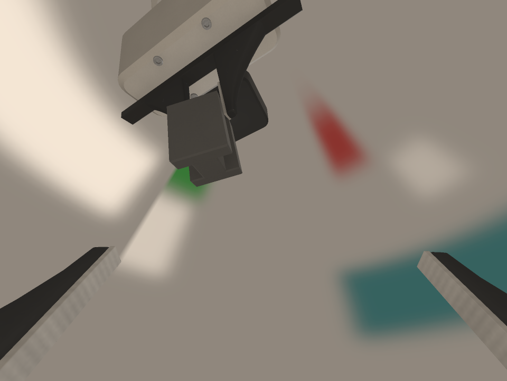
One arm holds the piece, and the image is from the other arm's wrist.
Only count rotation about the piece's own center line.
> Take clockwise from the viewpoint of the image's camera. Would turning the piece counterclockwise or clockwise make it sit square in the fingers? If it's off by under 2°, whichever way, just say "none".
Counterclockwise

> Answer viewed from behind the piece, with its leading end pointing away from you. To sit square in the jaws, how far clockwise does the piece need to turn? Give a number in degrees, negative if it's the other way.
16
